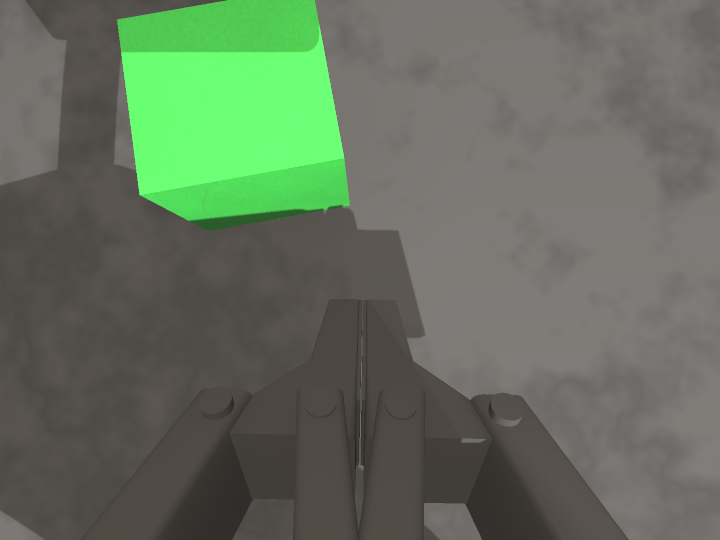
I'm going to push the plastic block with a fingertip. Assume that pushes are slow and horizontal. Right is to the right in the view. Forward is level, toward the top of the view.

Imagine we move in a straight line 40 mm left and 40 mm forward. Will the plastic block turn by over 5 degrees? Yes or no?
Yes

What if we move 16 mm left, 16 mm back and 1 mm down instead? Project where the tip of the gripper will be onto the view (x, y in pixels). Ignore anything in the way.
(287, 408)

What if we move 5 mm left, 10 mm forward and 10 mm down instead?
(339, 291)

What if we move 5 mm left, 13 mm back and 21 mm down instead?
(344, 381)
